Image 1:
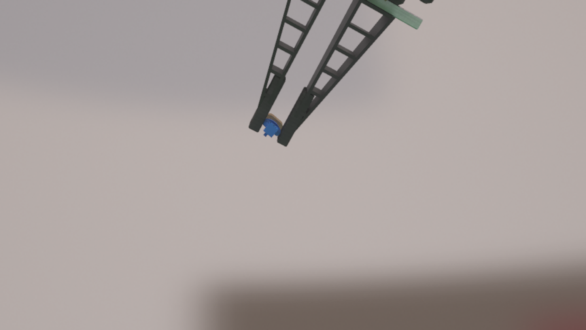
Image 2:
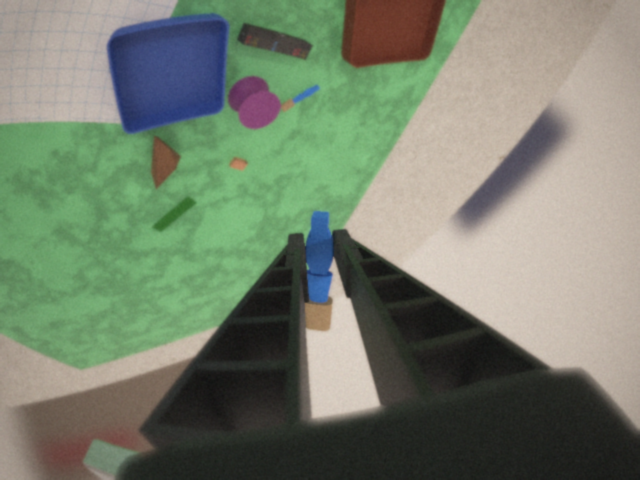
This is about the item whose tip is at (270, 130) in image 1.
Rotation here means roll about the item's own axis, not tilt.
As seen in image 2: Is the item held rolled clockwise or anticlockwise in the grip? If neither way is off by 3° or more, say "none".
Clockwise
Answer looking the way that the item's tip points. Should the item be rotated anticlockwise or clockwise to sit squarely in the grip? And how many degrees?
Clockwise, 13°
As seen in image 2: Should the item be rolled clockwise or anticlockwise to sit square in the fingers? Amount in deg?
Anticlockwise, 13°
